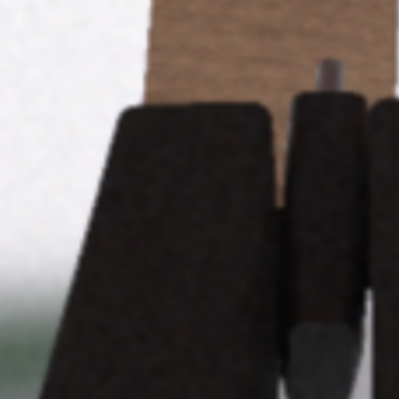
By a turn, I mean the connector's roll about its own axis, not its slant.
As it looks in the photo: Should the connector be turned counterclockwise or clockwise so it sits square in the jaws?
Counterclockwise
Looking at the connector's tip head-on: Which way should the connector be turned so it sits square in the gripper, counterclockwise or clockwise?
Clockwise
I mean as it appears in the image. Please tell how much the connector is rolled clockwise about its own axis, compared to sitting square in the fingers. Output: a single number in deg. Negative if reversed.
+4
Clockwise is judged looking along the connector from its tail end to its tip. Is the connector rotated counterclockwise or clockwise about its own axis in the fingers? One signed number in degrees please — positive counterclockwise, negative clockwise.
-4
